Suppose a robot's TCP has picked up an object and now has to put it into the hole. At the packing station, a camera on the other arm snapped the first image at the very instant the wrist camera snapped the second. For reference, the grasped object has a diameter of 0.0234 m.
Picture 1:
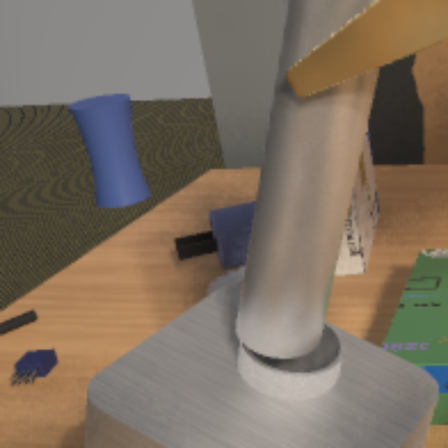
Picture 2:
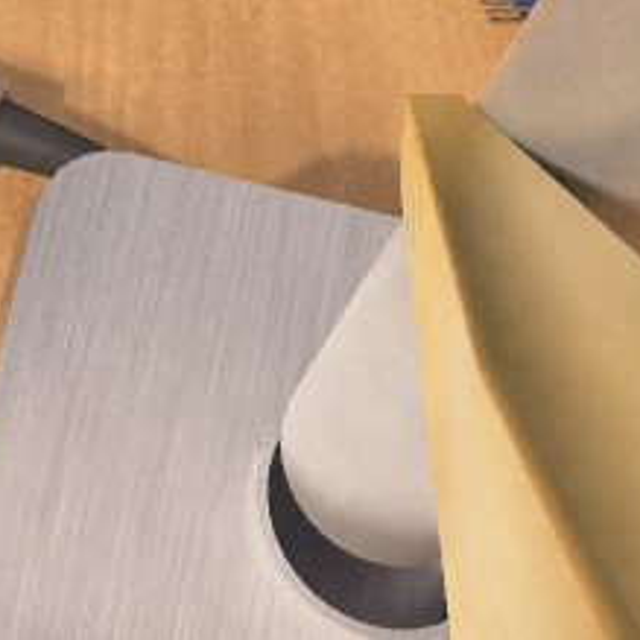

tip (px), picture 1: (278,331)
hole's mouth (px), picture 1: (293,341)
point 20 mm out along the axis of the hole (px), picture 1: (305,283)
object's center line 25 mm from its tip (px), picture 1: (293,256)
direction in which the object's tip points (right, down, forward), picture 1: [-0.24, 0.85, 0.47]
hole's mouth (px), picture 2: (388,501)
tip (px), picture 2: (389,453)
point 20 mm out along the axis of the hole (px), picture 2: (429,454)
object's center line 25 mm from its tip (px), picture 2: (445,388)
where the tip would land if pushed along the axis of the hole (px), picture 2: (386,457)
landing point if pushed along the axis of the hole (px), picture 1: (278,335)

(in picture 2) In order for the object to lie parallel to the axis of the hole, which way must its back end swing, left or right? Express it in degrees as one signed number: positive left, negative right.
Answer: 1

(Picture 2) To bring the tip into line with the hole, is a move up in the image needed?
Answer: no

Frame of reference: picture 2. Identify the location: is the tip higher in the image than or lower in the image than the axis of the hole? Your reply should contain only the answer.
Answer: higher

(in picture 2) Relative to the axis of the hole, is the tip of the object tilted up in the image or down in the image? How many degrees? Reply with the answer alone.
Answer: 0 degrees

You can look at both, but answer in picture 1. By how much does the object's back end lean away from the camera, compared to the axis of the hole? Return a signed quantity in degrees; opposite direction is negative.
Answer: 1

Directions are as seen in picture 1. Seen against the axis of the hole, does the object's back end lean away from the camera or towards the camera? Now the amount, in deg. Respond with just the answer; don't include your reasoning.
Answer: 1 degree away
